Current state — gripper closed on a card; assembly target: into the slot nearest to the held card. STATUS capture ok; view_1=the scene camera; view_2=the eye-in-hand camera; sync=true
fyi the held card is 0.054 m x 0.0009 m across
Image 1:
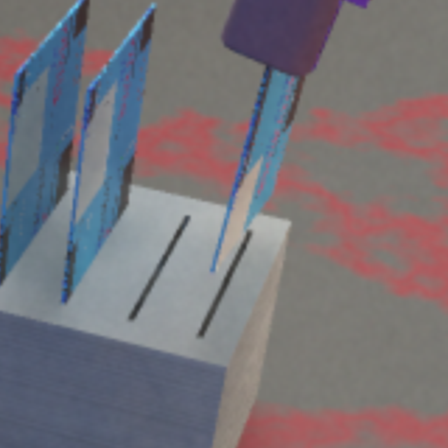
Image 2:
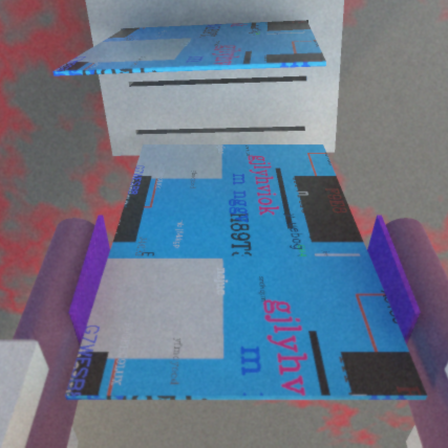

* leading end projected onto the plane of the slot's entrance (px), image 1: (235, 271)
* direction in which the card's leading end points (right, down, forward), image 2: [0.00, -0.54, 0.84]
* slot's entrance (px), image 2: (219, 130)
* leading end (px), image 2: (233, 145)
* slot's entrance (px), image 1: (226, 281)
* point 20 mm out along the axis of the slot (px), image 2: (212, 154)
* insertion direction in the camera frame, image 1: [-0.09, 0.83, 0.55]
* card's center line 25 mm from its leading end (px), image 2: (235, 188)
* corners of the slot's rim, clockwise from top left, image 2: (138, 129), (302, 126), (302, 130), (138, 134)
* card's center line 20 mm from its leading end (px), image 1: (264, 151)
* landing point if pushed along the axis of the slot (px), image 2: (235, 132)
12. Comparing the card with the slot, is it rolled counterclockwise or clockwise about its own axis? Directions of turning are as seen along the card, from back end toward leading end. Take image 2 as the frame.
clockwise
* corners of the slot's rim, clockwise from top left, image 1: (247, 231), (253, 232), (203, 336), (197, 334)
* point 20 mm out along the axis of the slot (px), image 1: (240, 204)
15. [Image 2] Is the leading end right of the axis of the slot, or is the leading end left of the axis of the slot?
right
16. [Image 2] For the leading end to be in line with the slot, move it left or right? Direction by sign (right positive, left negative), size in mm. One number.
-5.3
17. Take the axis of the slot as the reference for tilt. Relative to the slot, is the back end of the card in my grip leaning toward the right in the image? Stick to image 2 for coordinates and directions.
Yes
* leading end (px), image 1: (242, 231)
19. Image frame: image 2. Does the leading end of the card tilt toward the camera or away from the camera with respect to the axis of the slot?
toward
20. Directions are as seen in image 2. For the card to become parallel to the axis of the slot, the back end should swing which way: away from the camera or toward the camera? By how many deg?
toward, 2.9°
